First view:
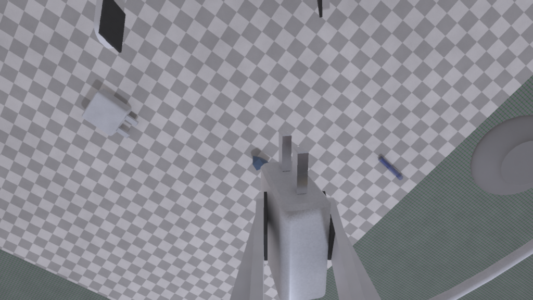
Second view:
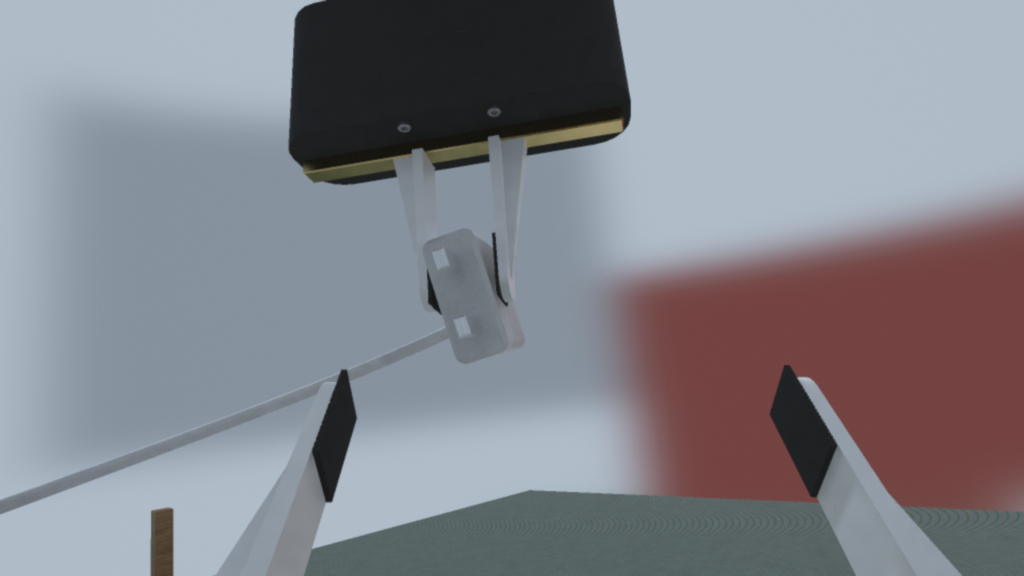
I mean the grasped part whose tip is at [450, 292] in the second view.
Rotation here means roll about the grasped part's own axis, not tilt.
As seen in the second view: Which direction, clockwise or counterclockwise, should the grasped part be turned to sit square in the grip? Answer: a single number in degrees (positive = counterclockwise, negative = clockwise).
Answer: -11
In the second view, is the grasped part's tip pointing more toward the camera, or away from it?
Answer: Toward
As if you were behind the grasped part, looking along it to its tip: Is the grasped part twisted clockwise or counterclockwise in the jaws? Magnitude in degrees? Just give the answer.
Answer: Clockwise, 11°
